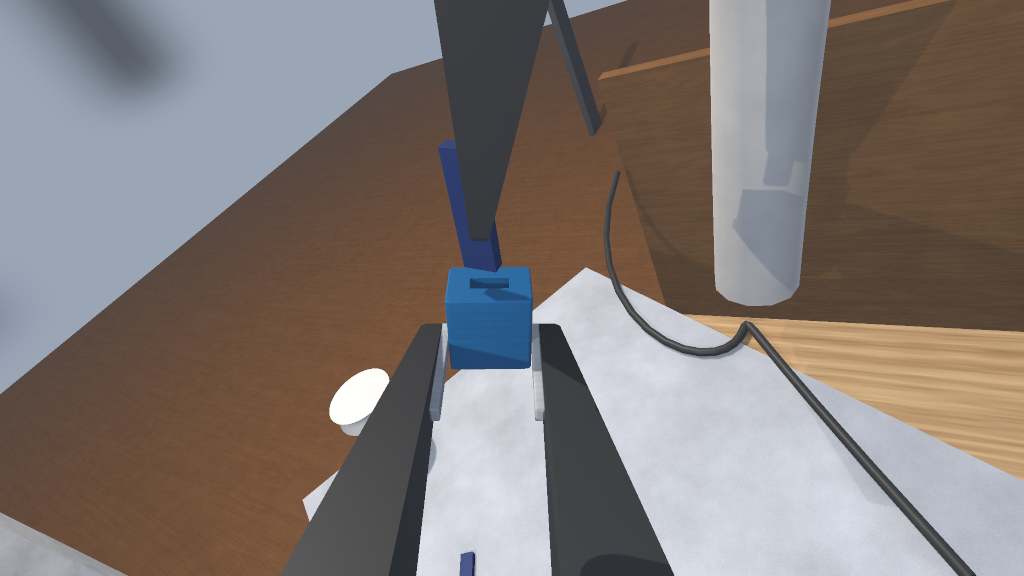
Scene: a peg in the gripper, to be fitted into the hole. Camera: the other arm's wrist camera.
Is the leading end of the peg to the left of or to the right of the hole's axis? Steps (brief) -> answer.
Leading end at (483, 266), hole at (489, 283)
Gap along the axis ≈ 5.9 mm
Pushed straight in, it lands at (483, 285)
Its miss has a component of 5.4 px left
Scale that way ≈ 3.67 px/mm
Offset = 5.4 / 3.67 = 1.5 mm
Answer: left
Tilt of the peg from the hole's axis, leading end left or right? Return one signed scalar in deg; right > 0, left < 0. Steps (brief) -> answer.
Leading end at (483, 266)
10 mm back along its center line: (477, 235)
If it were straight, that would be at (482, 233)
The difference has a component of 5.1 px left
At about 3.94 px/mm, that's 5.1 / 3.94 = 1.3 mm
Its rear end leans asin(1.3 / 10) = 7° that way, so its leading end points right
Answer: 7
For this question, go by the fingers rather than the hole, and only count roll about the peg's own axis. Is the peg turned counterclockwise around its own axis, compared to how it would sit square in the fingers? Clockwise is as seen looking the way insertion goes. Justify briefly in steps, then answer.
Across its leading end, its midline runs from (469, 264) to (498, 269)
Square in the fingers, that would run from (467, 268) to (499, 264)
So it's rolled about 26° clockwise
Answer: no
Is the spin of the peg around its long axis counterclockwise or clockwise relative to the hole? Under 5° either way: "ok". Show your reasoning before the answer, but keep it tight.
Across its leading end, its midline runs from (469, 264) to (498, 269)
Matched to the hole, that would run from (467, 268) to (499, 264)
So it's rolled about 25° clockwise
Answer: clockwise
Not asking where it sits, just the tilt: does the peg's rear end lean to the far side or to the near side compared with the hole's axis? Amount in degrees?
4° to the near side
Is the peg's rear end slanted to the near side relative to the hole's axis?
yes
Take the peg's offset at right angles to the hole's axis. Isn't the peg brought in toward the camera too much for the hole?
Yes
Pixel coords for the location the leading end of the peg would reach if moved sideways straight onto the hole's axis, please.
(488, 264)
